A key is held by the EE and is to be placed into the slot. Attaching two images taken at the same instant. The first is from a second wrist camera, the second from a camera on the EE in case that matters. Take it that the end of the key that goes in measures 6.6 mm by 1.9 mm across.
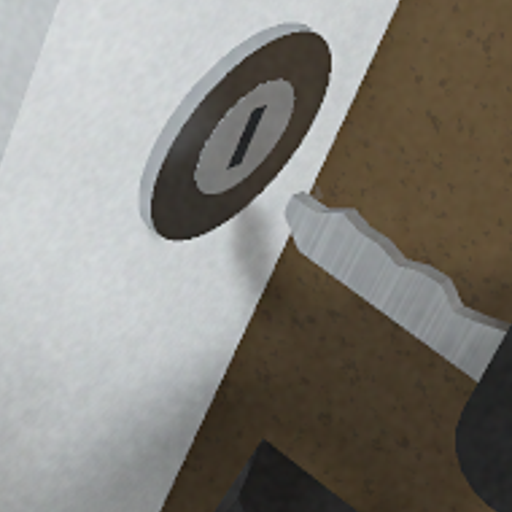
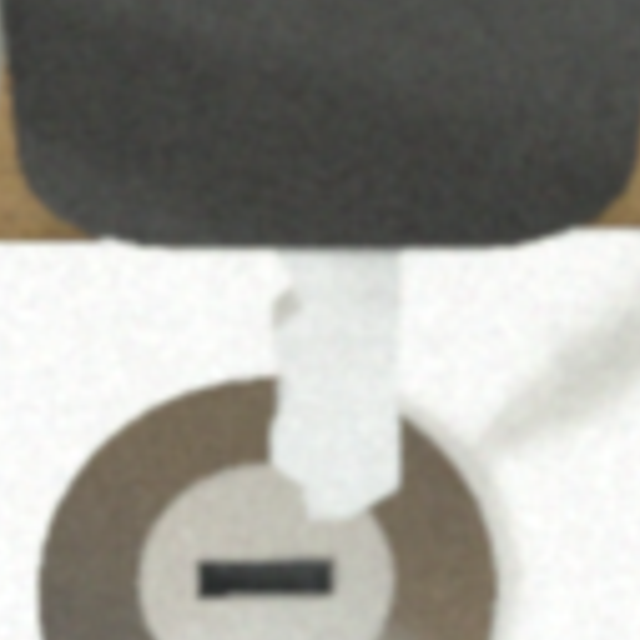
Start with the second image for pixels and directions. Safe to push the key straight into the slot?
No. Shift the key 3.1 mm to the left and 0.6 mm nearer to the camera. Then push it straight in.
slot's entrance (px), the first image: [246, 137]
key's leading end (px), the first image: [293, 201]
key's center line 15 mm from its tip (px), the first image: [420, 294]
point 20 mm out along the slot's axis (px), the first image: [416, 259]
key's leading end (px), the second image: [327, 500]
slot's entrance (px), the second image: [266, 578]
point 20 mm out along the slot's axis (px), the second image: [260, 367]
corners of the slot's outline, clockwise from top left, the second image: [197, 560], [334, 557], [335, 596], [197, 599]
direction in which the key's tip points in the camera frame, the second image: [0.00, 0.71, 0.71]
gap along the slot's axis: 6.6 mm
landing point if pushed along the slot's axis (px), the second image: [327, 565]
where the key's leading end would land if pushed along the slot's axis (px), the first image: [238, 162]
